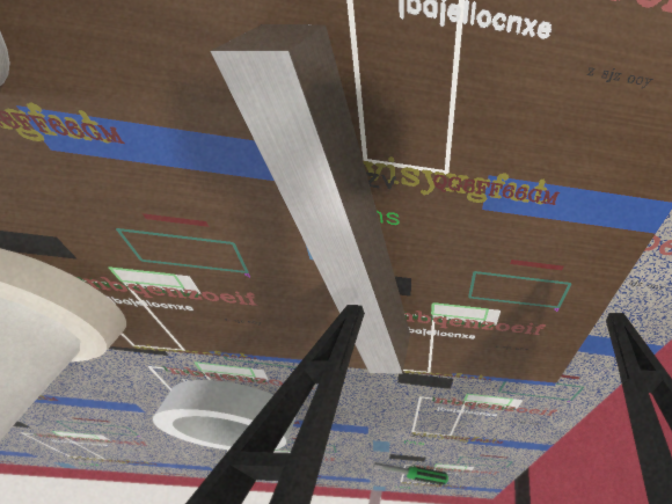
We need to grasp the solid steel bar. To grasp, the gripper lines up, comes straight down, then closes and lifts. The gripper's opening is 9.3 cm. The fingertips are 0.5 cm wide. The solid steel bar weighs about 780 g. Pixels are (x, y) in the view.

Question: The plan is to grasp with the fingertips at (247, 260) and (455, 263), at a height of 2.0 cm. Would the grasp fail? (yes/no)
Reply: no
